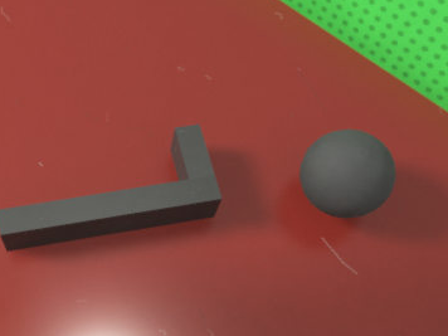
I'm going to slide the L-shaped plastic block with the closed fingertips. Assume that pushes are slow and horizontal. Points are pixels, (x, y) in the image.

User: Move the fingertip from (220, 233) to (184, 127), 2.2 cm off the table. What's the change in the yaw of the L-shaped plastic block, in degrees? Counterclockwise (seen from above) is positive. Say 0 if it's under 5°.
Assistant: 40

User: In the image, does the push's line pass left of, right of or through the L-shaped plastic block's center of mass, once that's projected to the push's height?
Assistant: Right of it

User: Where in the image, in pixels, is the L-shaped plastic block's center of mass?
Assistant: (128, 201)

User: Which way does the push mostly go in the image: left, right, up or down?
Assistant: up
